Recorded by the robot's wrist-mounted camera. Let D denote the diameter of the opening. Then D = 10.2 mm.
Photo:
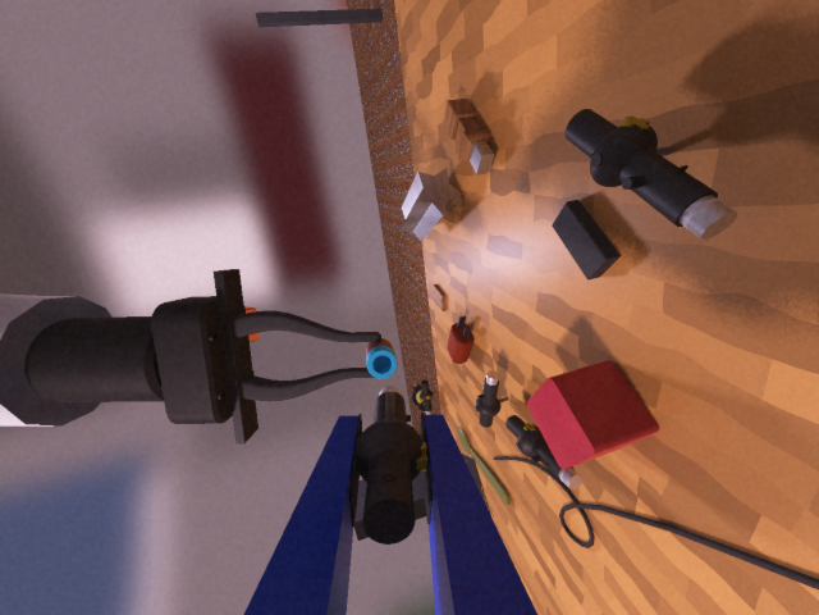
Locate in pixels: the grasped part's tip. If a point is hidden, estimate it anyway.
(390, 395)
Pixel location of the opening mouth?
(382, 364)
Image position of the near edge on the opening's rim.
(380, 355)
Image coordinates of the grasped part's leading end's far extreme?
(392, 405)
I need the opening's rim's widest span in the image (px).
19 px
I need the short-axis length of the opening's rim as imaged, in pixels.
18 px
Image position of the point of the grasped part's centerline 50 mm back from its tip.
(389, 487)
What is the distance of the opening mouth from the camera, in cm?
18.0 cm
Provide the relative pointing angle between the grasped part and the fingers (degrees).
16 degrees
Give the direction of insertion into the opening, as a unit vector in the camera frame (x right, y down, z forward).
[-0.15, -0.17, 0.97]
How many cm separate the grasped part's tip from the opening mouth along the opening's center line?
4.84 cm
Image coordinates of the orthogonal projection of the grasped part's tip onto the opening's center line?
(390, 406)
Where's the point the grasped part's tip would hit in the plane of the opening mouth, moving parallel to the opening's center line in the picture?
(382, 356)
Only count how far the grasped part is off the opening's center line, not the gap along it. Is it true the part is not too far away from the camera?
Yes
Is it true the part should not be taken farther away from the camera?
No
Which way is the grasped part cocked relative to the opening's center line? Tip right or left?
right
